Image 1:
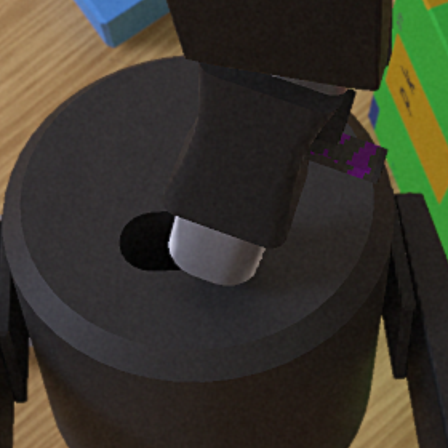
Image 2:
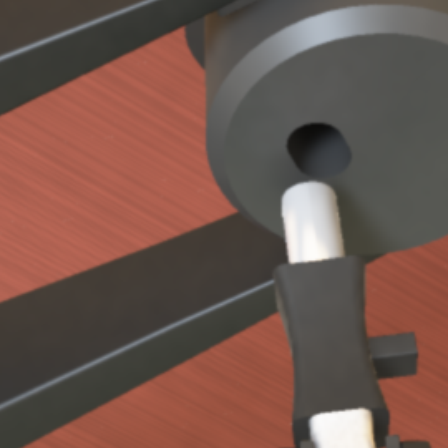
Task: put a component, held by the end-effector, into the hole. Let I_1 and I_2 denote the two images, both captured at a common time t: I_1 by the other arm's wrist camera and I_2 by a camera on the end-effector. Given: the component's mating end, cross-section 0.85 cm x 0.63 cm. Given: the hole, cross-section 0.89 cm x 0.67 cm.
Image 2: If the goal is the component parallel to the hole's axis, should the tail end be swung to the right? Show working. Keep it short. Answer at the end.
Leading end at (308, 202)
30 mm back along its center line: (341, 434)
If it were straight, that would be at (323, 408)
The difference has a component of 15.9 px to the right
At about 9.55 px/mm, that's 15.9 / 9.55 = 1.7 mm
Its tail end leans asin(1.7 / 30) = 3° that way, so its leading end points to the left
Answer: no

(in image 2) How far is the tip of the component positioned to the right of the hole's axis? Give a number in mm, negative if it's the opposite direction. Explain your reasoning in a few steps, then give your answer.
Leading end at (308, 202), hole at (319, 150)
Gap along the axis ≈ 2.8 mm
Pushed straight in, it lands at (307, 185)
Its miss has a component of 14.4 px to the left
Scale that way ≈ 8.57 px/mm
Offset = 14.4 / 8.57 = 1.7 mm
Answer: -1.7

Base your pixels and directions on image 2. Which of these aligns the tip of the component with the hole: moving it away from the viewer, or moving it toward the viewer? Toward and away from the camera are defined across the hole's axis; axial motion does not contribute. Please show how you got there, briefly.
Image 2: leading end at (308, 202), hole at (319, 150)
Image 1: leading end at (213, 253), hole at (165, 240)
Let g be the gap along the axis, d the offset away from image 2's camera, and s the offset to the right in image 2
s ≈ -1.7 mm
In image 2 it looks 5.8 mm out along the axis: 0.68 g + 0.73 d + 0.01 s = 5.8
In image 1 it looks -1.6 mm out along the axis: 0.54 g - 0.34 d + 0.77 s = -1.6
Solving: g = 2.8 mm, d = 5.3 mm
Answer: toward

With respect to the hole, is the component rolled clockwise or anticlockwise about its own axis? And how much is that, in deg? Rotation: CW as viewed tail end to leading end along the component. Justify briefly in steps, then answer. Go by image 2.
Across its leading end, its midline runs from (283, 205) to (334, 198)
Matched to the hole, that would run from (285, 209) to (332, 194)
So it's rolled about 20° clockwise
Answer: clockwise, 20 degrees

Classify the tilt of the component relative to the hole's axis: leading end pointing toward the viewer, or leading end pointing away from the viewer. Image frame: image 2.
toward

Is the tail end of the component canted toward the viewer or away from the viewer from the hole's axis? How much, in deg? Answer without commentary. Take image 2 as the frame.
away, 11 degrees

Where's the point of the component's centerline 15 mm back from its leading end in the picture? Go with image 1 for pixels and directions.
(244, 159)

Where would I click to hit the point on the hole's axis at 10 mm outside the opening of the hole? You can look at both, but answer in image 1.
(158, 180)

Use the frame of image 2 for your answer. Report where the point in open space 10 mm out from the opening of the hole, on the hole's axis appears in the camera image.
(324, 212)

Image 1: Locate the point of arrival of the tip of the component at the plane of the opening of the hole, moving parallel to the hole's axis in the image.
(214, 268)

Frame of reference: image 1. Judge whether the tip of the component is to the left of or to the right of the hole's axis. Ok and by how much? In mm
right, 4.4 mm
